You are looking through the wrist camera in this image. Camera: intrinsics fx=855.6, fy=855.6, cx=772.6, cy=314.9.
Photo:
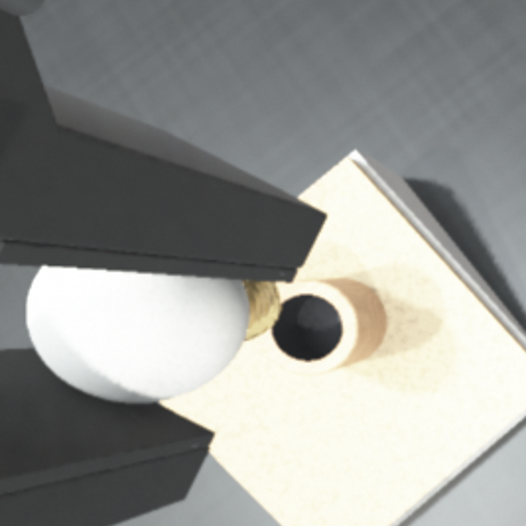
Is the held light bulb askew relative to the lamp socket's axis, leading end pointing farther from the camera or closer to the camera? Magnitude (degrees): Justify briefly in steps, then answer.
If it were straight, the held light bulb would be seen about 25° from end-on
It's seen about 22° from end-on
Its tail end leans 25 - 22 = 3° closer to the camera, so its leading end points farther from the camera
=> Farther, 3°
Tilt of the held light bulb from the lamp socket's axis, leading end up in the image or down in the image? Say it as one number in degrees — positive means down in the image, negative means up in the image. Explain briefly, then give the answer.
Leading end at (238, 301)
30 mm back along its center line: (121, 316)
If it were straight, that would be at (103, 313)
The difference has a component of 5.0 px down in the image
At about 9.13 px/mm, that's 5.0 / 9.13 = 0.5 mm
Its tail end leans asin(0.5 / 30) = 1° that way, so its leading end points up in the image
=> -1
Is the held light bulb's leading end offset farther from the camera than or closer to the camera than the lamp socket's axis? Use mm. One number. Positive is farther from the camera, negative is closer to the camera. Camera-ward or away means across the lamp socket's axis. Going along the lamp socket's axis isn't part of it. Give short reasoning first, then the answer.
Leading end at (238, 301), lamp socket at (307, 327)
Gap along the axis ≈ 41.3 mm
Pushed straight in, it lands at (345, 291)
Its miss has a component of 43.9 px closer to the camera
Scale that way ≈ 5.46 px/mm
Offset = 43.9 / 5.46 = 8.0 mm
=> -8.0
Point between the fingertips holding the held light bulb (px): (172, 315)
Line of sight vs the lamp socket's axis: 22°
